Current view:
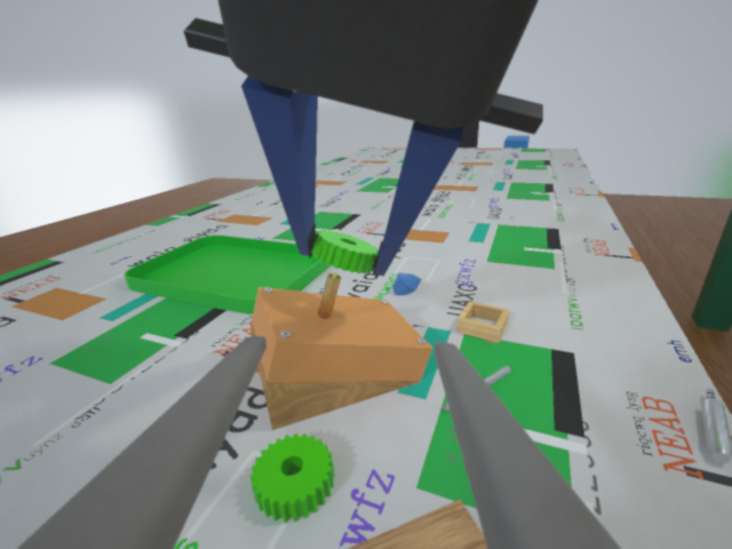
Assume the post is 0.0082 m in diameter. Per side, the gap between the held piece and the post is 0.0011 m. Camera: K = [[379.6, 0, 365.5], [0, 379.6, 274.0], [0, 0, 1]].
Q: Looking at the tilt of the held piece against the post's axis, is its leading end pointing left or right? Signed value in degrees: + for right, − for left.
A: -3

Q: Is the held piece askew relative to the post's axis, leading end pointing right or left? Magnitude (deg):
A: 3° left

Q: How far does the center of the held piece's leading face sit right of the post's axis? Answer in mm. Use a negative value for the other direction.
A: 2

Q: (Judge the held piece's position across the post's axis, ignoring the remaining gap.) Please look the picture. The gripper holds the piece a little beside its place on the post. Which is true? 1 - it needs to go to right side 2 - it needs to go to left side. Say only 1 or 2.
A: 2

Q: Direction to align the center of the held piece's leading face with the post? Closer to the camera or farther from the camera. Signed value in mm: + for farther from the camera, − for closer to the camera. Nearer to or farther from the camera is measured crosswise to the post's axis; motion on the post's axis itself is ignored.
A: -1

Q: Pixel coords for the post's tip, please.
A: (335, 273)

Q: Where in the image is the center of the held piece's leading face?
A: (342, 260)

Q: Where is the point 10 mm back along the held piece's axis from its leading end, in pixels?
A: (347, 244)

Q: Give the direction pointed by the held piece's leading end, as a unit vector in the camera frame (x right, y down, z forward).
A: [-0.31, 0.90, 0.29]

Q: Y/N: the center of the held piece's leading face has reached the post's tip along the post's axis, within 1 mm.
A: no

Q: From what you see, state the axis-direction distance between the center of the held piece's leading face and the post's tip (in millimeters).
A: 9

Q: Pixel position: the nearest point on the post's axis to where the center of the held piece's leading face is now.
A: (338, 260)

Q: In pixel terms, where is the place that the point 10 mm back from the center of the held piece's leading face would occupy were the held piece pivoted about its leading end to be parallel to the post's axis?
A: (346, 244)

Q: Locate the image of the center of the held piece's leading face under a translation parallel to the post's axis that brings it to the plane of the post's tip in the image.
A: (338, 274)
